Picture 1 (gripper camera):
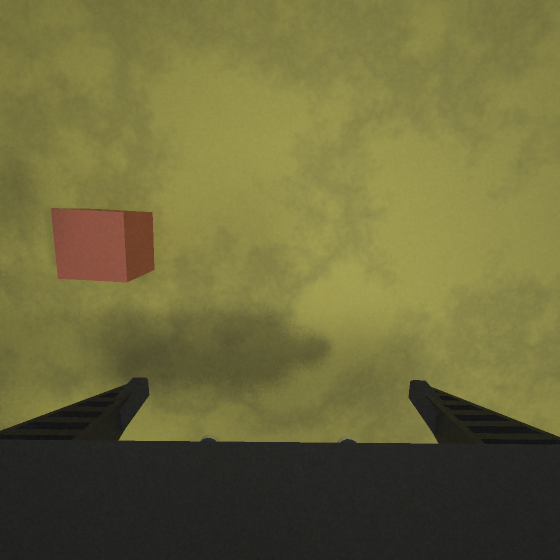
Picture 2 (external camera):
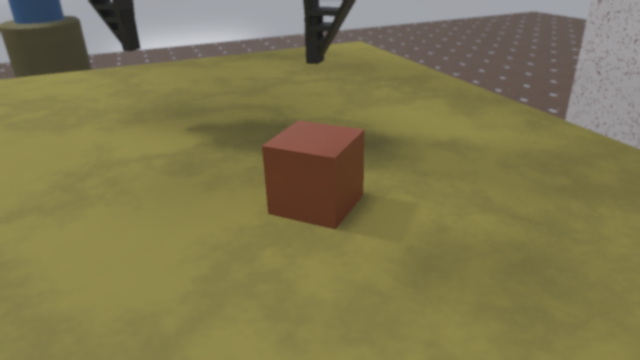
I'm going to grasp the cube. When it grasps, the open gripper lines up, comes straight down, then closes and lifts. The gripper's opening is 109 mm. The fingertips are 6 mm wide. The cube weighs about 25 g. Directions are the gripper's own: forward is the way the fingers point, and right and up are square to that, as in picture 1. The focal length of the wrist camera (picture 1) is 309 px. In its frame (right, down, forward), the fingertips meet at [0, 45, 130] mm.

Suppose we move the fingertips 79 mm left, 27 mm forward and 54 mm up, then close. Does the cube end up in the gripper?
Yes.
